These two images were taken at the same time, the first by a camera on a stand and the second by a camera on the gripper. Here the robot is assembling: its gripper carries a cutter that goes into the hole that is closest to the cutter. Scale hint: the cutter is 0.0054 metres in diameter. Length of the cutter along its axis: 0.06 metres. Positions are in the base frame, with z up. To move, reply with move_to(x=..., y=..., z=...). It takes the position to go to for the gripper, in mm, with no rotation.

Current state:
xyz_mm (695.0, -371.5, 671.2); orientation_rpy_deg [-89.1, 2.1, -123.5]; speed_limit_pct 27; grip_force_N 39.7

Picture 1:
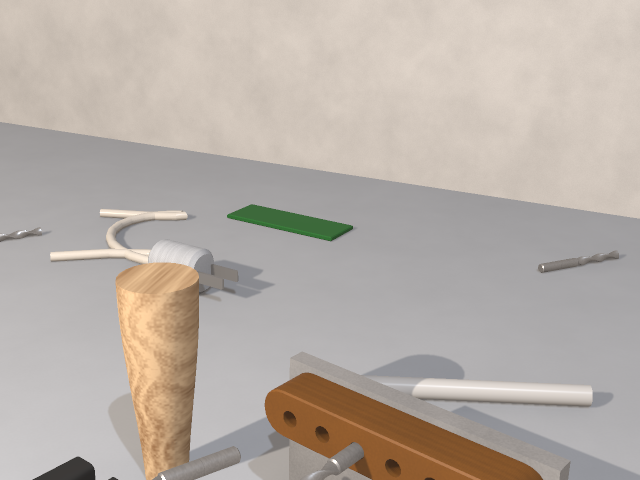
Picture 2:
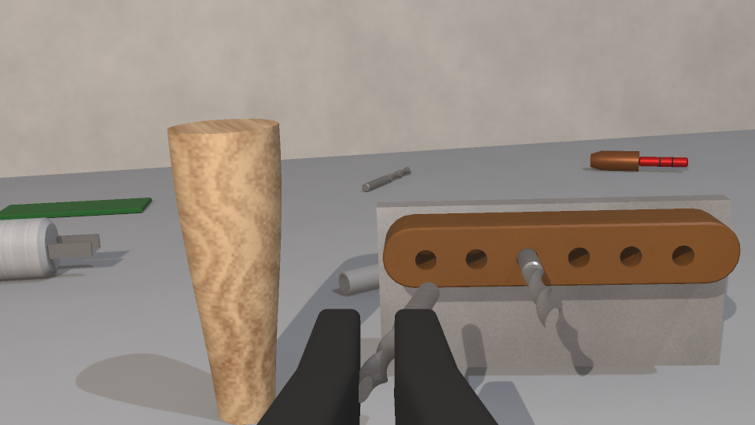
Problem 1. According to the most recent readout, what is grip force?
39.7 N
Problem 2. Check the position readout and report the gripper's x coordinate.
695.0 mm
